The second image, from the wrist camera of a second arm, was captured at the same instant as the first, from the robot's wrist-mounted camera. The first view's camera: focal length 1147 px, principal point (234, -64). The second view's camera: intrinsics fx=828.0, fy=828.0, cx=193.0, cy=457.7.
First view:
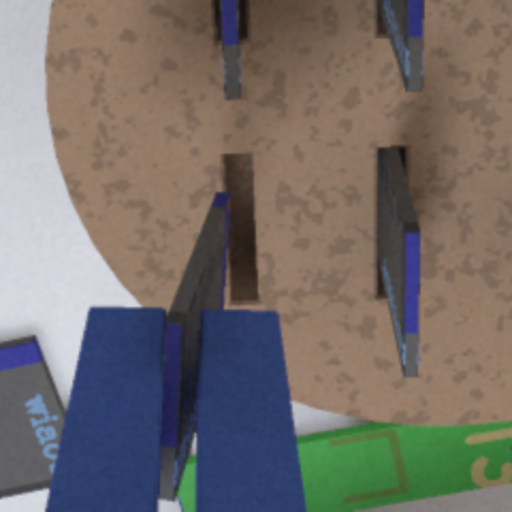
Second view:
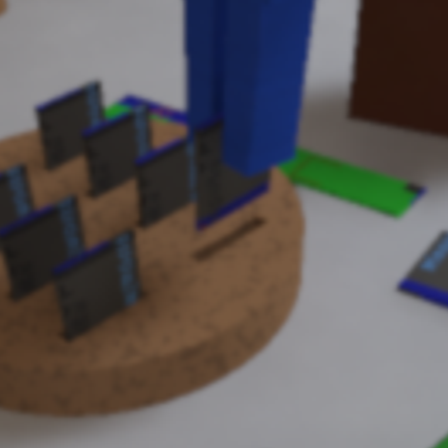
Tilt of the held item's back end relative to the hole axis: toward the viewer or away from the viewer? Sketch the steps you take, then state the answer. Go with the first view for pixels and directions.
Leading end at (219, 268)
30 mm back along its center line: (173, 403)
If it were straight, that would be at (219, 427)
The difference has a component of 20.9 px toward the viewer
At about 6.79 px/mm, that's 20.9 / 6.79 = 3.1 mm
Its back end leans asin(3.1 / 30) = 6° that way, so its leading end points away from the viewer
=> toward
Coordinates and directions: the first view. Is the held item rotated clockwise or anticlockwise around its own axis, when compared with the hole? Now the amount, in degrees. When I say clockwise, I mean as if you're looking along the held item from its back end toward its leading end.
clockwise, 5°
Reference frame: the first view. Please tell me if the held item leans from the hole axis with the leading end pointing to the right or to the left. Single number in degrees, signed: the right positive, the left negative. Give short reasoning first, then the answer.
Leading end at (219, 268)
30 mm back along its center line: (173, 403)
If it were straight, that would be at (219, 427)
The difference has a component of 45.1 px to the left
At about 8.57 px/mm, that's 45.1 / 8.57 = 5.3 mm
Its back end leans asin(5.3 / 30) = 10° that way, so its leading end points to the right
=> +10
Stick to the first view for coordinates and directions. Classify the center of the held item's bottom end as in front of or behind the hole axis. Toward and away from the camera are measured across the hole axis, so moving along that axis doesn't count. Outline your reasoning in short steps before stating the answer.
The first view: leading end at (219, 268), hole at (241, 230)
The second view: leading end at (232, 210), hole at (228, 238)
Let g be the gap along the axis, d the offset away from the first view's camera, and s the offset to the right in the first view
s ≈ -3.3 mm
In the first view it looks 5.1 mm out along the axis: 0.57 g + 0.82 d + 0.01 s = 5.1
In the second view it looks 7.1 mm out along the axis: 0.82 g + 0.38 d + 0.42 s = 7.1
Solving: g = 11.0 mm, d = -1.4 mm
=> in front
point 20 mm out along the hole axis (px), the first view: (243, 318)
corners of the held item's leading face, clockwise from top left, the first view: (216, 190), (231, 192), (222, 343), (208, 341)
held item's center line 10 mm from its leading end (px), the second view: (234, 180)
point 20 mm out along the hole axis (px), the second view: (227, 172)
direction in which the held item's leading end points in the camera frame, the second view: [0.01, 0.49, 0.87]
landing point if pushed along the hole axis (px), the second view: (233, 245)
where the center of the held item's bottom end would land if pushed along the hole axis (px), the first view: (219, 223)
